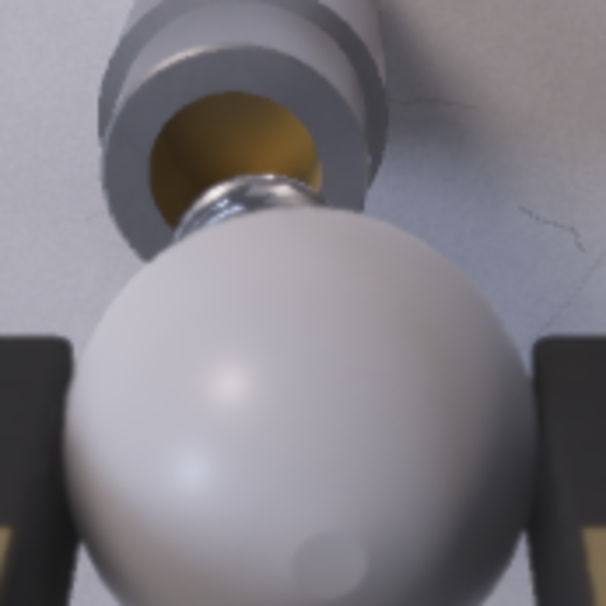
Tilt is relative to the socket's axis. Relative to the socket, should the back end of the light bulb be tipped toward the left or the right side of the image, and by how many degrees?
Toward the left side, 7 degrees
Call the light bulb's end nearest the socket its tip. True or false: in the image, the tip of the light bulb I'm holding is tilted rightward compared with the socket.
False
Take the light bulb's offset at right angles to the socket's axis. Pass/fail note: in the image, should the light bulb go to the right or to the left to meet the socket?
To the left
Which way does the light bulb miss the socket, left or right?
right
